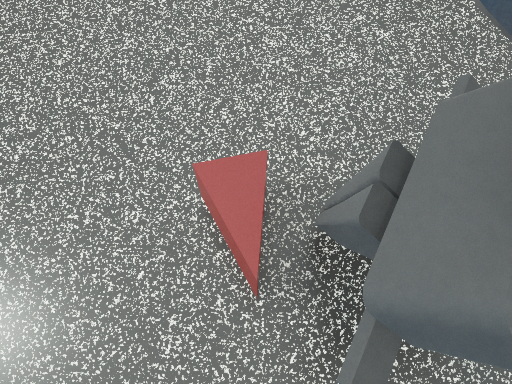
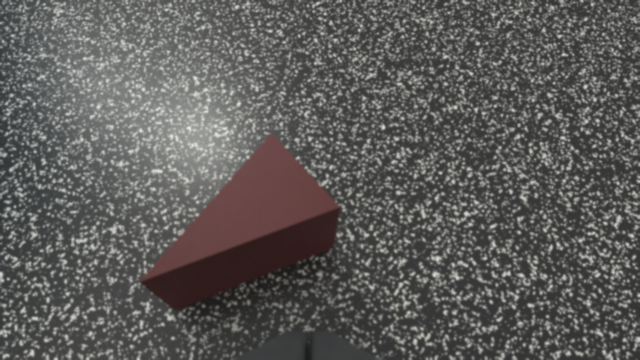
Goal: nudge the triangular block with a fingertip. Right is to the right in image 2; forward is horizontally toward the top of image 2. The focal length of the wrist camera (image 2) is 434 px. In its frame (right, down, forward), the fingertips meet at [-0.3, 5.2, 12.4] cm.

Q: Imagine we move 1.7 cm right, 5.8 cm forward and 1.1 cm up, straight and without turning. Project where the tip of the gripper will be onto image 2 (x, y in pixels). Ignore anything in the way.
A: [361, 167]

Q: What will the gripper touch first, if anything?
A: The triangular block

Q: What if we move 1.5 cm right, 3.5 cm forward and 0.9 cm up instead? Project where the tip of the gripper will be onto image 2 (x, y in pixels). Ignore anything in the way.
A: [360, 235]

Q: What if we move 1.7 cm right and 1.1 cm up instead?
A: [373, 355]

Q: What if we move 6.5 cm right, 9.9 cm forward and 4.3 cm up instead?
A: [519, 4]

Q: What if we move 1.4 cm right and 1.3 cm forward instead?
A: [355, 312]

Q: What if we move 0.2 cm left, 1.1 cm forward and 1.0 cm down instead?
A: [301, 324]

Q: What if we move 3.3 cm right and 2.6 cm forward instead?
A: [412, 273]
